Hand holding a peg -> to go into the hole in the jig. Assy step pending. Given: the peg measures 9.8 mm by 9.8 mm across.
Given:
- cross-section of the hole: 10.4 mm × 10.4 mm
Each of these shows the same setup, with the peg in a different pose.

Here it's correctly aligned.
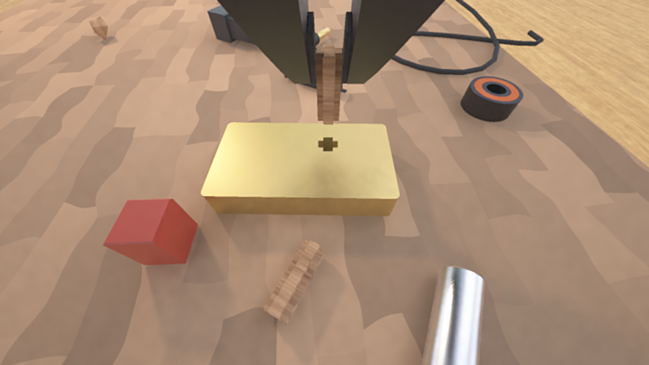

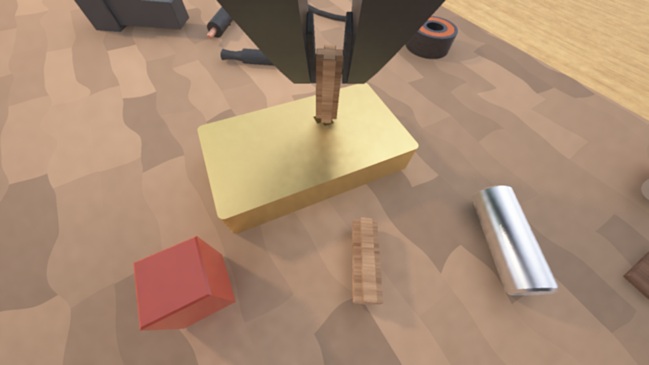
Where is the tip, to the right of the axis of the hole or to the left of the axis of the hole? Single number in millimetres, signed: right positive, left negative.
+0.6
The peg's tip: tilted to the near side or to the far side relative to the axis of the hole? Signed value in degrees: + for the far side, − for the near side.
0
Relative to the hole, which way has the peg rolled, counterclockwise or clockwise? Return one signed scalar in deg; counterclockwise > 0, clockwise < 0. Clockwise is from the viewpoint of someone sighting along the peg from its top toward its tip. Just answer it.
-26
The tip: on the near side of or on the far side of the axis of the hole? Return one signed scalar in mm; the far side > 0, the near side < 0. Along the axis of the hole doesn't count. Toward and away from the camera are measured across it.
-1.2
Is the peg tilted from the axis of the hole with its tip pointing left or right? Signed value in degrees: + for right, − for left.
0
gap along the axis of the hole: 2.1 mm

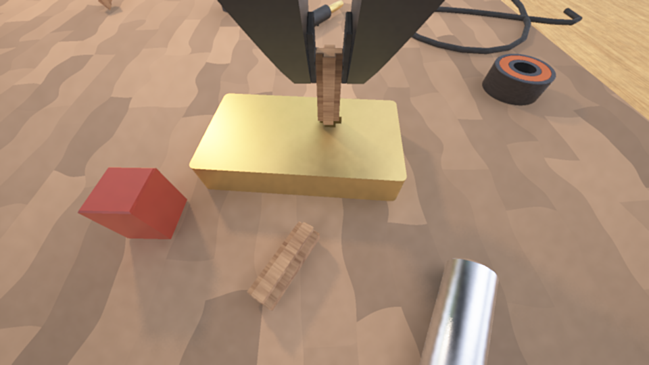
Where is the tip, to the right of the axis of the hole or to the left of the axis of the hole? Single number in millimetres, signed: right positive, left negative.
-1.1
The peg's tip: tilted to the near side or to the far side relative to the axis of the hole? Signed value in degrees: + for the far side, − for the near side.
-2
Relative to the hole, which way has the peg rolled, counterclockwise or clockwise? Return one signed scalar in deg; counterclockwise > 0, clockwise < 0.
+4
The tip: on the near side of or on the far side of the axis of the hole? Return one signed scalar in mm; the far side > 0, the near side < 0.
-1.3
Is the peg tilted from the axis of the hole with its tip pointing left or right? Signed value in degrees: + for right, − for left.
0
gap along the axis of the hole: 2.0 mm

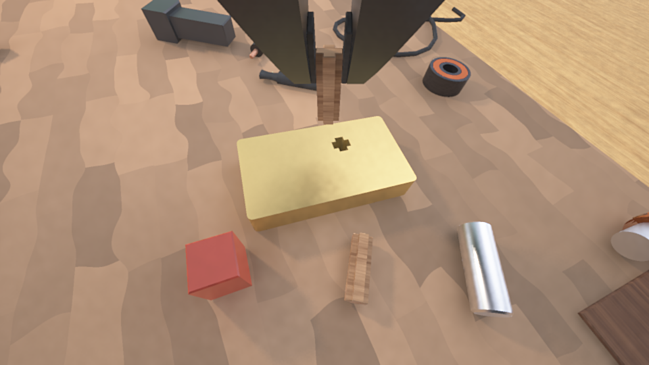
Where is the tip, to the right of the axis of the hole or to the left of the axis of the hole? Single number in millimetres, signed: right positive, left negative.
-8.6
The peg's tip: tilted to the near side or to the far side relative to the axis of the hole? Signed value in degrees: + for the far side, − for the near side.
-4
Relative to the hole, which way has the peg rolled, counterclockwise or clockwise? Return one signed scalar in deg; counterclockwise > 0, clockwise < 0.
-18
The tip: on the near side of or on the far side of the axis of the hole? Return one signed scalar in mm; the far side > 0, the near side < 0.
-7.6
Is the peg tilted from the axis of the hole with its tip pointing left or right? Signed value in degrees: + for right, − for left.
+5
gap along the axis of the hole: 24.7 mm

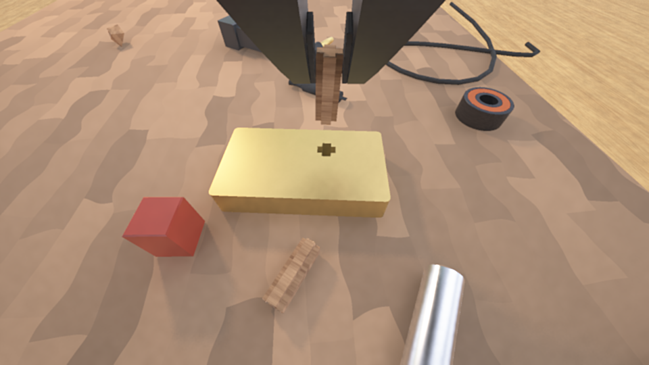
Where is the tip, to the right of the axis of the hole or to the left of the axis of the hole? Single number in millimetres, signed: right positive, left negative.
-0.4
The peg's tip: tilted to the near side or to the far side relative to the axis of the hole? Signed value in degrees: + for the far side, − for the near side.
0
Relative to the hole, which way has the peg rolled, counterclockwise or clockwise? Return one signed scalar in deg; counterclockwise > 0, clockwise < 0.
+2
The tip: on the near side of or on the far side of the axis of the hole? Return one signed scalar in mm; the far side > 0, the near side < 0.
-4.7
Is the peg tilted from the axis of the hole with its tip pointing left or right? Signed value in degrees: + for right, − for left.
-3
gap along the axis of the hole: 25.1 mm

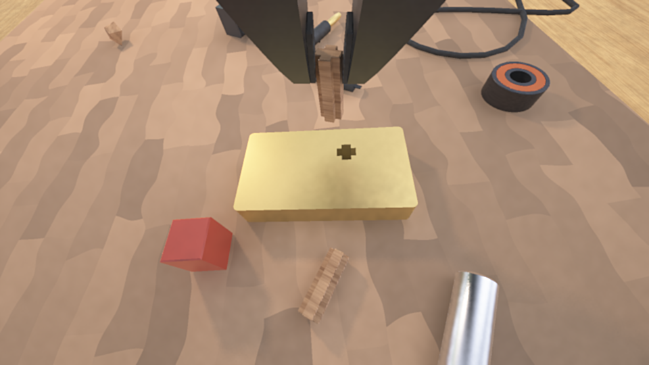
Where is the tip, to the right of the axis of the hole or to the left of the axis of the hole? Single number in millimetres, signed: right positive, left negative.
-6.4
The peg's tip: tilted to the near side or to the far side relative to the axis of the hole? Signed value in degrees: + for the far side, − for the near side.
0
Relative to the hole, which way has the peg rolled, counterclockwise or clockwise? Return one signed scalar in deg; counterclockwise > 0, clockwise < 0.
-16
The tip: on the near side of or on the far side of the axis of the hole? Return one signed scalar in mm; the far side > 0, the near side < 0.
+4.8
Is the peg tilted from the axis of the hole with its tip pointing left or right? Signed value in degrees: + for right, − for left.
0
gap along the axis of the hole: 22.4 mm

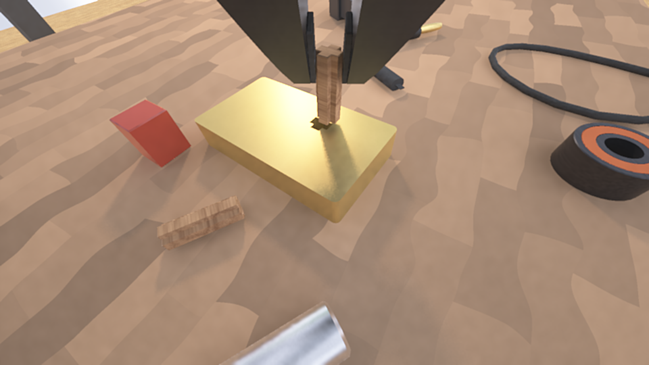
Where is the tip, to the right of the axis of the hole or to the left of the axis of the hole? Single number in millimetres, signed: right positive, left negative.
+3.7
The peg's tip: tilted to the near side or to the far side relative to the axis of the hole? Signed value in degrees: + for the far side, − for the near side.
+2
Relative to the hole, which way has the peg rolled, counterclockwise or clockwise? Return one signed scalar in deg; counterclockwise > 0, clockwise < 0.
+4
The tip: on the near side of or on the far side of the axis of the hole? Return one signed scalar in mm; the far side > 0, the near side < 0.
-0.3
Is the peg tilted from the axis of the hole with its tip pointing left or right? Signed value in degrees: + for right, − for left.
-3
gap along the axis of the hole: 2.7 mm

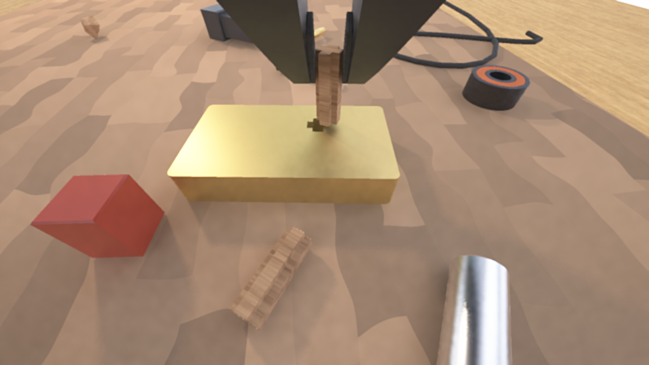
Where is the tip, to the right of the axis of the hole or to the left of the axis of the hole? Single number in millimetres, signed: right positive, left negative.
+4.7
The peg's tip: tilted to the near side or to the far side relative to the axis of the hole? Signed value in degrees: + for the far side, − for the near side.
0
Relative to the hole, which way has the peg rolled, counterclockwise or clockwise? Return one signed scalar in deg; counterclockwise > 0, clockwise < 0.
-22
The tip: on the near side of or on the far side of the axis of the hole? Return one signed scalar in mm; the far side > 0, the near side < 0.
+0.5
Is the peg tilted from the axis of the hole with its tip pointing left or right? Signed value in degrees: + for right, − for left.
0
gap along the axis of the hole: 2.2 mm
